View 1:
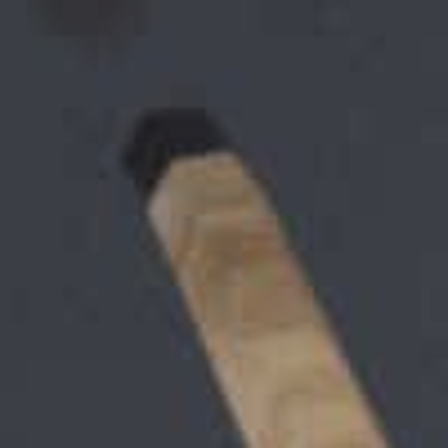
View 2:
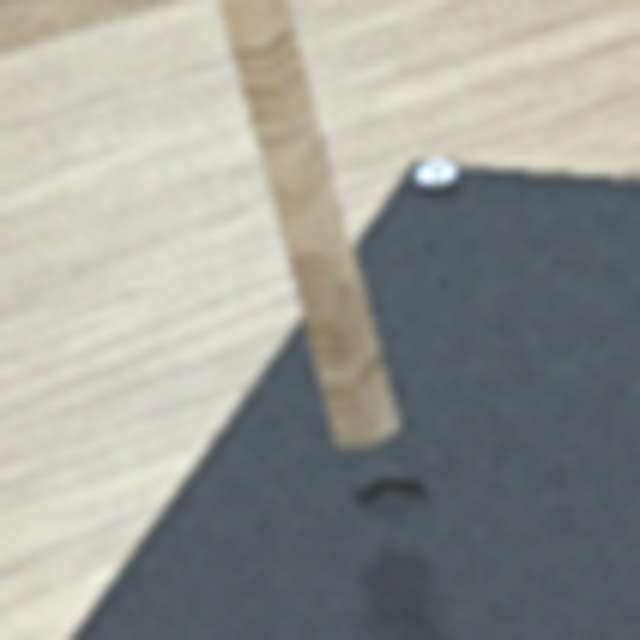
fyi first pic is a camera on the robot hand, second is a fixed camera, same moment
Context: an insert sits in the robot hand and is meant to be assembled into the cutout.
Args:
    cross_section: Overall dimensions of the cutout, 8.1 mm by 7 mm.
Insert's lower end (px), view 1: (205, 200)
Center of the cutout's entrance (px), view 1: (177, 158)
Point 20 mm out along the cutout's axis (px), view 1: (193, 286)
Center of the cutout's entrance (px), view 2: (392, 496)
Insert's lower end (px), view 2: (366, 429)
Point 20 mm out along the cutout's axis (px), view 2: (368, 338)
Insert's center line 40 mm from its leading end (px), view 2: (273, 79)
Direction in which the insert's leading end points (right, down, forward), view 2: [0.21, 0.92, 0.33]
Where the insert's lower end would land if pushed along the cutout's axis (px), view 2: (376, 499)
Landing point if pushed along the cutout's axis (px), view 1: (197, 146)

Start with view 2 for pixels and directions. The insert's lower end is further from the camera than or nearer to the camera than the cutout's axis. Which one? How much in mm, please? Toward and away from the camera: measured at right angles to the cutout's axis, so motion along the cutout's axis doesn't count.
0 mm

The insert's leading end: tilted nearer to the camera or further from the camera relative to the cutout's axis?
Nearer

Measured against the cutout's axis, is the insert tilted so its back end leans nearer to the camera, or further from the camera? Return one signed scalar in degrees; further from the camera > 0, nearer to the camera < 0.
9

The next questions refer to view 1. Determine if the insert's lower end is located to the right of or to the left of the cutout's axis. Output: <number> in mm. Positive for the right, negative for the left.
1

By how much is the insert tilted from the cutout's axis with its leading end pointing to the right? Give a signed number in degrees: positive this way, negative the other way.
-9

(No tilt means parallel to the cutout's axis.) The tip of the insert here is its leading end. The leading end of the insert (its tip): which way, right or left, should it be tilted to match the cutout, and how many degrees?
Right, 9°
